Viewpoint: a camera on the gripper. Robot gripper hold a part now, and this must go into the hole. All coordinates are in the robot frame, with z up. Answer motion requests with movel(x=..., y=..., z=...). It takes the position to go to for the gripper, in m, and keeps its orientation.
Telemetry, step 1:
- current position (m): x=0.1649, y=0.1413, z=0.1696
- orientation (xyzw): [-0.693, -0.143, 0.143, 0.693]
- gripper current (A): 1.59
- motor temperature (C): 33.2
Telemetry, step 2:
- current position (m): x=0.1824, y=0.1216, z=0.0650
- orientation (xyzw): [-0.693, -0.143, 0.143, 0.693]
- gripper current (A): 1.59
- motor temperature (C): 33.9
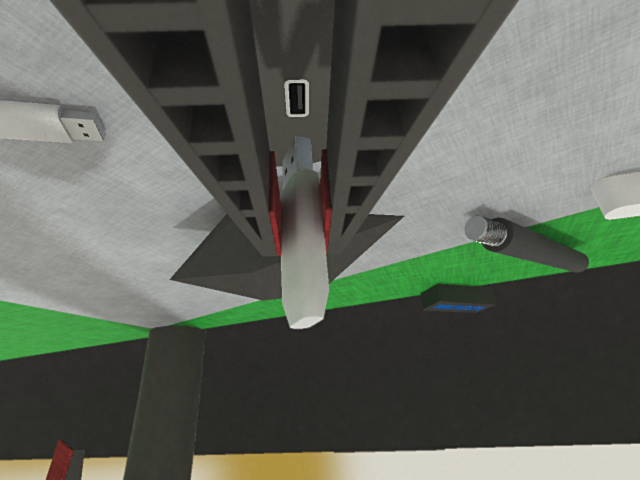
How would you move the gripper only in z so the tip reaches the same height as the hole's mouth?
movel(x=0.1824, y=0.1216, z=0.0395)
